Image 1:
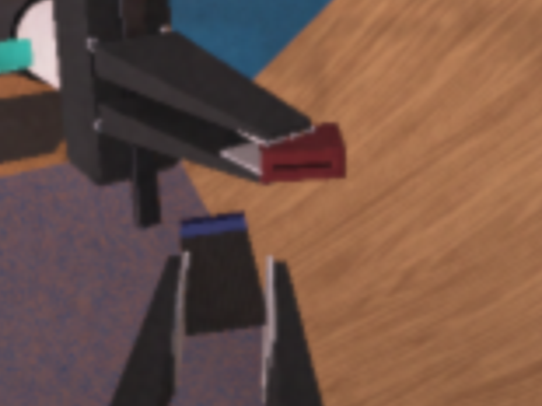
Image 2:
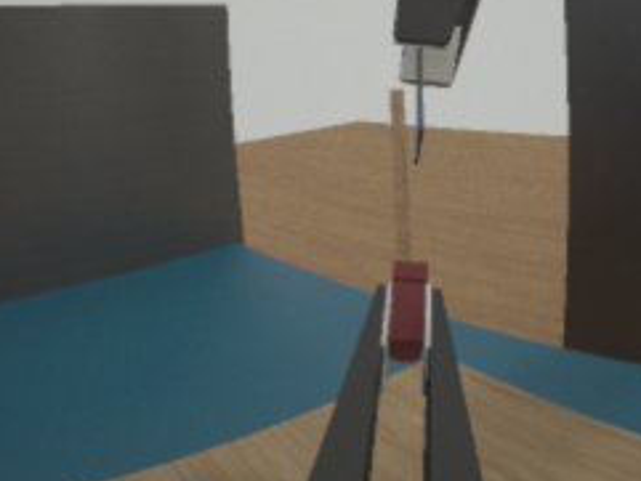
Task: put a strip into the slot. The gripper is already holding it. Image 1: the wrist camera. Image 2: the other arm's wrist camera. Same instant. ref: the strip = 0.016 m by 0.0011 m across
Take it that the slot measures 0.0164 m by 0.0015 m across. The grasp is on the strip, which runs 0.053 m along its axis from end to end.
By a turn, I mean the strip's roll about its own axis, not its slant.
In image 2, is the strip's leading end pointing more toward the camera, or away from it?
toward

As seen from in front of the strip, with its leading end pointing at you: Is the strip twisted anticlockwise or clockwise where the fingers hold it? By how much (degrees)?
10 degrees clockwise
